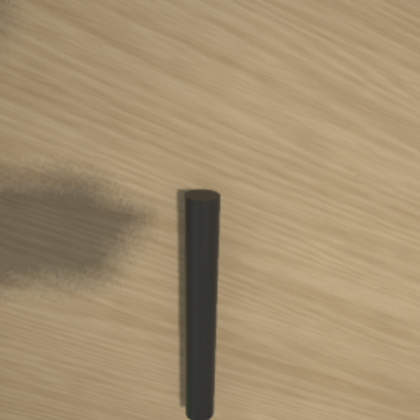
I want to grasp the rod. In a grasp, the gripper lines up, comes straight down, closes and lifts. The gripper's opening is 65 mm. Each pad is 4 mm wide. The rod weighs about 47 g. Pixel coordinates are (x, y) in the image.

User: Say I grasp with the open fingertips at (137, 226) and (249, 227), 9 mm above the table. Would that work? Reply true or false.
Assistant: true
